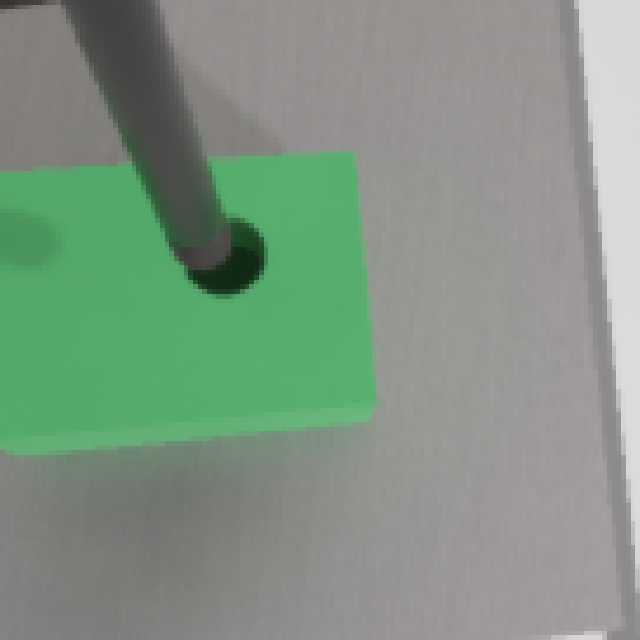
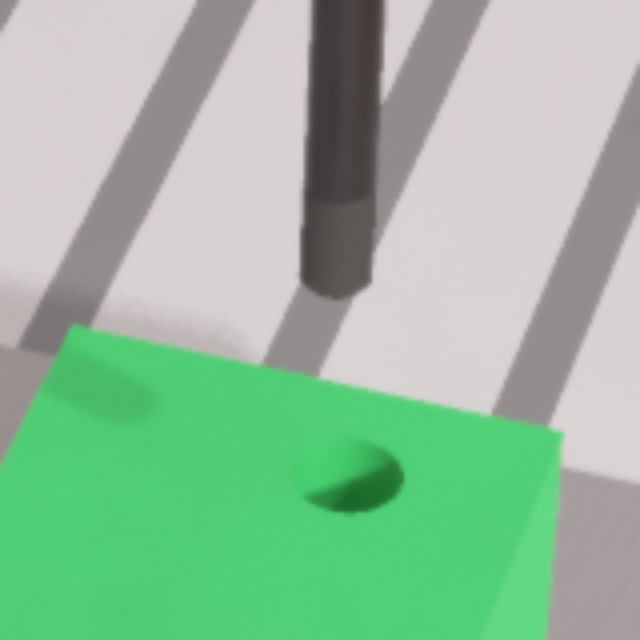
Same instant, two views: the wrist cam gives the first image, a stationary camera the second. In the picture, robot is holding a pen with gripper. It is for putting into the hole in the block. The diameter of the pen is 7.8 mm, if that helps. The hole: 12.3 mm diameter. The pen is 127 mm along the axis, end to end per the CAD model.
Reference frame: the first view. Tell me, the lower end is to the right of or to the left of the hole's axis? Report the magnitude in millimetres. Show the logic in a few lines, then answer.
Lower end at [201, 243], hole at [223, 255]
Gap along the axis ≈ 28.9 mm
Pushed straight in, it lands at [213, 276]
Its miss has a component of 9.4 px to the left
Scale that way ≈ 7.0 px/mm
Offset = 9.4 / 7.0 = 1.3 mm
Final answer: Left, 1.3 mm
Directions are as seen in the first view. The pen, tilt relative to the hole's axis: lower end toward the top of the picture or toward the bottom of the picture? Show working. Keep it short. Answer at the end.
Lower end at [201, 243]
50 mm back along its center line: [154, 117]
If it were straight, that would be at [172, 161]
The difference has a component of 43.5 px toward the top of the picture
At about 9.5 px/mm, that's 43.5 / 9.5 = 4.6 mm
Its top leans asin(4.6 / 50) = 5° that way, so its lower end points toward the bottom of the picture
Final answer: Down
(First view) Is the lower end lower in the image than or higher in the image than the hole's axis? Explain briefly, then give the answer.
Lower end at [201, 243], hole at [223, 255]
Gap along the axis ≈ 28.9 mm
Pushed straight in, it lands at [213, 276]
Its miss has a component of 21.9 px toward the bottom of the picture
Scale that way ≈ 6.65 px/mm
Offset = 21.9 / 6.65 = 3.3 mm
Final answer: Lower
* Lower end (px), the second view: [335, 284]
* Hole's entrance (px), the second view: [347, 475]
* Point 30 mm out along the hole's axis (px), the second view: [359, 261]
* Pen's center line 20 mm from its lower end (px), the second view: [342, 123]
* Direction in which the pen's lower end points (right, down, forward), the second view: [-0.07, 0.83, 0.55]
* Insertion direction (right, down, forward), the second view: [-0.07, 0.78, 0.63]
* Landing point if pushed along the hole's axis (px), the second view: [324, 490]
